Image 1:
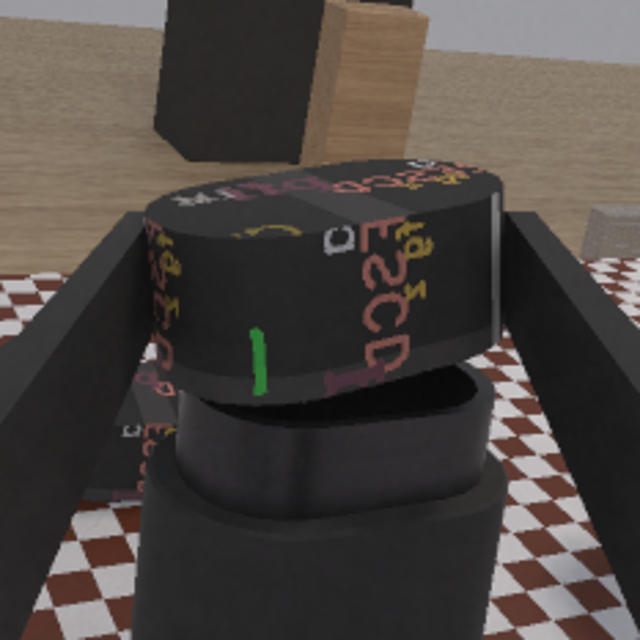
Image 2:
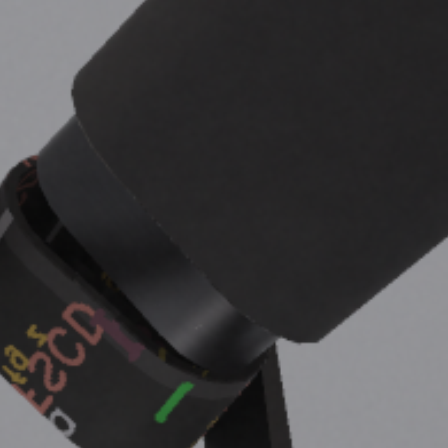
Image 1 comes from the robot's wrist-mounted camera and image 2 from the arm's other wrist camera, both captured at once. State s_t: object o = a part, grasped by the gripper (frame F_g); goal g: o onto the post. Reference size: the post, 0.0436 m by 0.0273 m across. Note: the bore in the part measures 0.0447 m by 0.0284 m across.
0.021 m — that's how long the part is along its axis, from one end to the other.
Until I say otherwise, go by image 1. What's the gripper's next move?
Swing the part's rear end 9 degrees to the right, pivoting on its leading end. Shift the part 0.0018 m to the right and 0.0029 m nearer to the camera. Then push it straight on.

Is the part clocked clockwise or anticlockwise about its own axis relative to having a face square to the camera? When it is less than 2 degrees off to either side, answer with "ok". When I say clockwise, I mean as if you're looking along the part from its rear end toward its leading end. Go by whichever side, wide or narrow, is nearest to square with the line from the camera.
Anticlockwise

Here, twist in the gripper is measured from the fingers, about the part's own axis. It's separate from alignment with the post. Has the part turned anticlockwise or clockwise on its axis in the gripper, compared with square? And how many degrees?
Anticlockwise, 29 degrees
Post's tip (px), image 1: (342, 378)
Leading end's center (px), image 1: (334, 342)
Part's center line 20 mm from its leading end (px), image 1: (327, 200)
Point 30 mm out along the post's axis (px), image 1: (370, 161)
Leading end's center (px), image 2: (142, 257)
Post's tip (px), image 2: (150, 248)
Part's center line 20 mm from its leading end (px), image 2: (78, 343)
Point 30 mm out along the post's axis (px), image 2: (27, 363)
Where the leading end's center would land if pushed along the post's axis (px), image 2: (158, 242)
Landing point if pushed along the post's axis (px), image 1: (330, 368)
